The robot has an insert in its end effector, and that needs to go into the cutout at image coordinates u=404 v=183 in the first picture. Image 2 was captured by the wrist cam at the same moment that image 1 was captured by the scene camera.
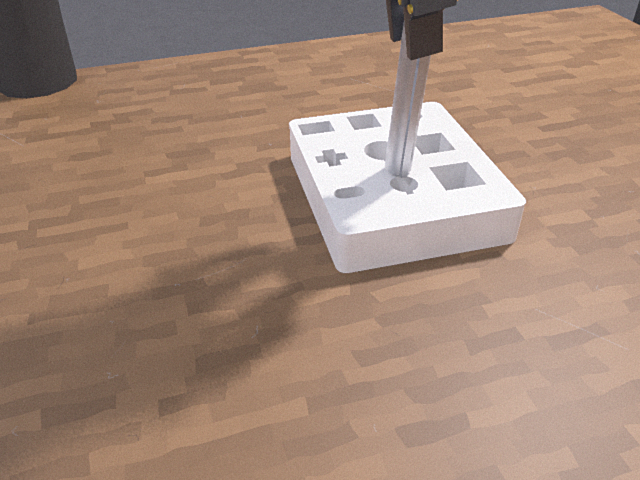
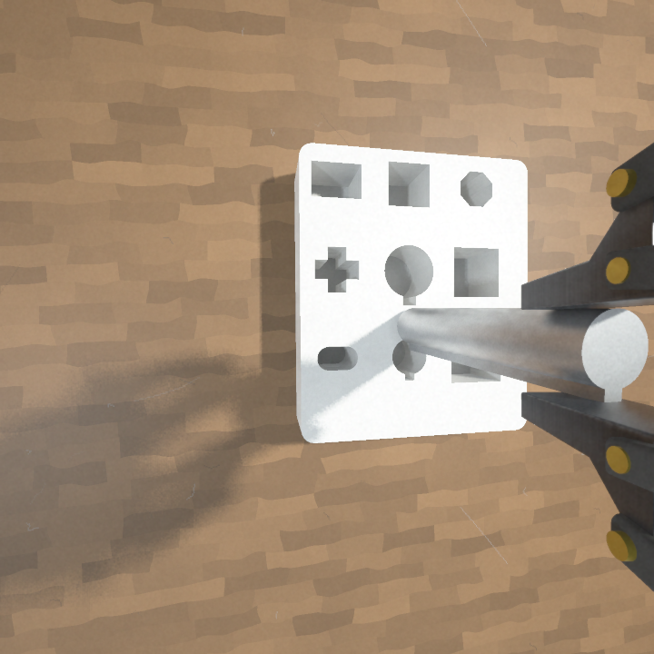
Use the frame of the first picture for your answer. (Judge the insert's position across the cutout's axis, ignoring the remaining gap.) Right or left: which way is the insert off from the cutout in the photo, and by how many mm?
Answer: Left, 5.5 mm

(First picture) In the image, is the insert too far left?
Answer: Yes

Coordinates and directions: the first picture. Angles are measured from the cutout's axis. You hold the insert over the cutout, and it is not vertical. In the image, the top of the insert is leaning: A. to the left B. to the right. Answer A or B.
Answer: B

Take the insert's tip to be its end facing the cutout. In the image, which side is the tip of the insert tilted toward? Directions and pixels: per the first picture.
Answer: Left

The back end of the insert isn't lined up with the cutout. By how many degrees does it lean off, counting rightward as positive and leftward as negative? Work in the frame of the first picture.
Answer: +3°

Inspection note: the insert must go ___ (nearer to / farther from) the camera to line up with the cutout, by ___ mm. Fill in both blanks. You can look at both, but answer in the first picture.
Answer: Nearer to, 15.8 mm

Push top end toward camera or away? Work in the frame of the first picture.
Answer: away

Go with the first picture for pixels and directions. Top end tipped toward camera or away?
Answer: toward

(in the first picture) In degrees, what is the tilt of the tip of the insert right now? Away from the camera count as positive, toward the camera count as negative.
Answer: +2°
